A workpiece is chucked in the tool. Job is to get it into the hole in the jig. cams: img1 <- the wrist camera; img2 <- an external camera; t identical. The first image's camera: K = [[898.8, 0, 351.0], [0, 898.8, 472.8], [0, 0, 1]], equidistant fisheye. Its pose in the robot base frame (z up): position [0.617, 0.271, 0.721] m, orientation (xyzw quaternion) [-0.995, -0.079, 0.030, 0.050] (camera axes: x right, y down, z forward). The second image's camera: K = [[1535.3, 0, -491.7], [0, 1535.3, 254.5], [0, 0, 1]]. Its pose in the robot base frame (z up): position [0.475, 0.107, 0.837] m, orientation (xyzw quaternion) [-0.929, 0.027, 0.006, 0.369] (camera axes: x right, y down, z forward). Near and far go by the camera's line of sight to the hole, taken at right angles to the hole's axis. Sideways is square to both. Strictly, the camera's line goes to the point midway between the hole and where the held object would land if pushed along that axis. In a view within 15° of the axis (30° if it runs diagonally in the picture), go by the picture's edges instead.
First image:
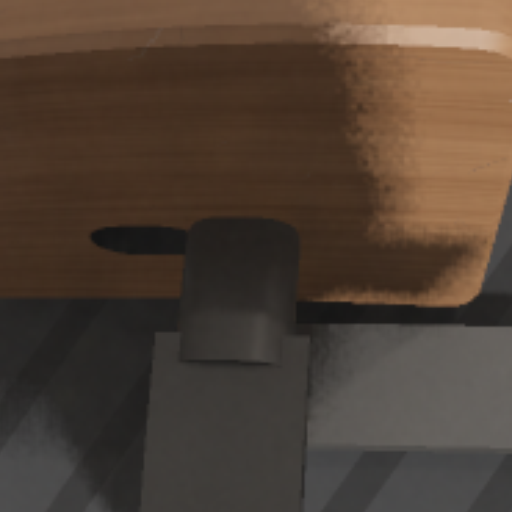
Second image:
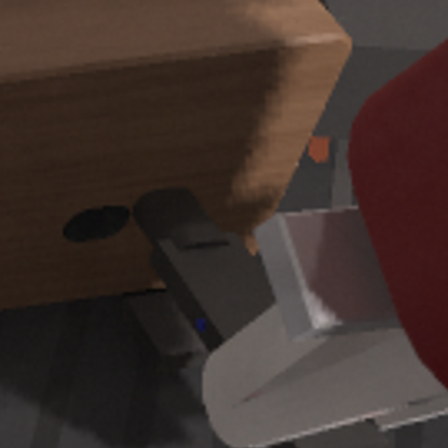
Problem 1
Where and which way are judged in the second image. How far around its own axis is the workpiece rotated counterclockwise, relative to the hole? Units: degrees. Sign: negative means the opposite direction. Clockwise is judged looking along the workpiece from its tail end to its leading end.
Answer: -3
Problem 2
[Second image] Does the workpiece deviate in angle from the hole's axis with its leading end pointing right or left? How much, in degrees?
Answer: left, 2 degrees
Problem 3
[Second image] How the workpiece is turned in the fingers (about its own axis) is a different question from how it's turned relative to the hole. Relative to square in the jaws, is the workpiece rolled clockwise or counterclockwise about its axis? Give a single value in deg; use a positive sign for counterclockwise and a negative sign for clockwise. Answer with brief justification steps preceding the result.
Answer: Across its leading end, its midline runs from [133, 206] to [189, 200]
Square in the fingers, that would run from [133, 206] to [189, 200]
So it's rolled about 0°
So: 0
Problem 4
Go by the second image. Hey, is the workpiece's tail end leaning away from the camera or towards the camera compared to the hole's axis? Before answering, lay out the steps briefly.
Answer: If it were straight, the workpiece would be seen about 54° from end-on
It's seen about 52° from end-on
Its tail end leans 54 - 52 = 2° towards the camera, so its leading end points away from the camera
So: towards
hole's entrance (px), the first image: [147, 241]
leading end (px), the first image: [244, 232]
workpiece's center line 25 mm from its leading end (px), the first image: [225, 477]
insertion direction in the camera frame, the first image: [0.06, -0.99, 0.10]
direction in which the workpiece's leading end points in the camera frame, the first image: [0.05, -0.99, 0.14]
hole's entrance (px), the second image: [96, 223]
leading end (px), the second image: [161, 203]
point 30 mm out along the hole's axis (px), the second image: [169, 347]
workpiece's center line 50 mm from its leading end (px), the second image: [306, 410]
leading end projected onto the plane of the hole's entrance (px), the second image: [160, 202]
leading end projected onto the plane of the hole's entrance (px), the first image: [244, 229]
